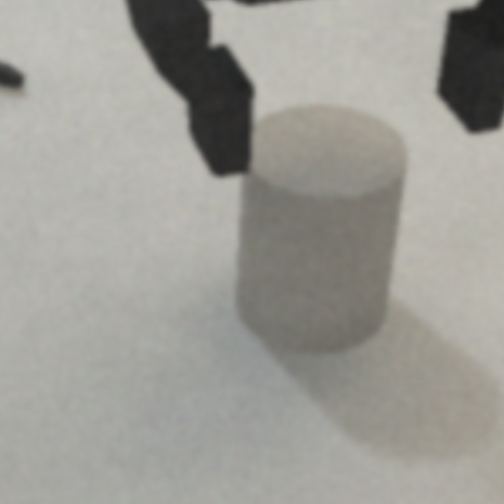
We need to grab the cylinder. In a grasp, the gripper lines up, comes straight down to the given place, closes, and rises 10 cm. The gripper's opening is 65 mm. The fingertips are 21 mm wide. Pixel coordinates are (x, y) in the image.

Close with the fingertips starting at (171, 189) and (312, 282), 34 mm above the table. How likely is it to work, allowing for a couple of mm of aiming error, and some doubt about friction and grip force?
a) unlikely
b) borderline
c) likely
a
